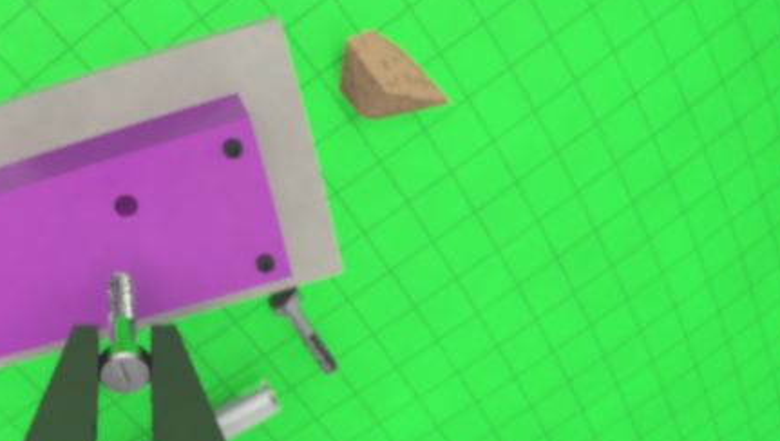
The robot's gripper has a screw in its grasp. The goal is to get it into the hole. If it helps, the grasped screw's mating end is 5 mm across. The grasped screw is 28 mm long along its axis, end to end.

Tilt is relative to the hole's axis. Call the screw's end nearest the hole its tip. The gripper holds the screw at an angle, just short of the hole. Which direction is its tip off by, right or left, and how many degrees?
Left, 2 degrees

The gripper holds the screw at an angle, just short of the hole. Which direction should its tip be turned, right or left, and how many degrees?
Right, 2 degrees

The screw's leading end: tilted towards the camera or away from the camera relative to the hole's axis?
Towards

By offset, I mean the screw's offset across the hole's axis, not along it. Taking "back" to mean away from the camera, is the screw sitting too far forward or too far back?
too far back

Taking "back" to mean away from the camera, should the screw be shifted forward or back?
forward

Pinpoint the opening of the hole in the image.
(126, 206)

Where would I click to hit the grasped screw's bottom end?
(120, 282)

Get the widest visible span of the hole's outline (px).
24 px

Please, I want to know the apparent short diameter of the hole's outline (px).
22 px

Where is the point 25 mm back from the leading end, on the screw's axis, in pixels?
(124, 363)

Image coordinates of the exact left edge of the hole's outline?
(114, 206)

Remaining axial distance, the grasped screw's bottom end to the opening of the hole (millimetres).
23.0 mm

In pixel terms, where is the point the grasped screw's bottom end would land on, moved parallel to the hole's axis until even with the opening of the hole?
(120, 234)
